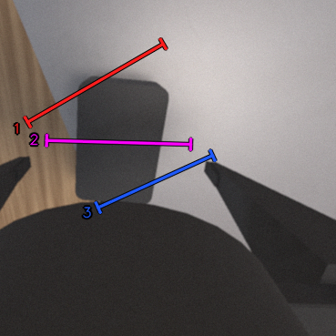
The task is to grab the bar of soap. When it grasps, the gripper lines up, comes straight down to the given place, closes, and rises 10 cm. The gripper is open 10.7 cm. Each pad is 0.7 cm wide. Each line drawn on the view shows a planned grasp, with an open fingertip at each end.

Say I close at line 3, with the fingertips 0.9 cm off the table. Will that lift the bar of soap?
No
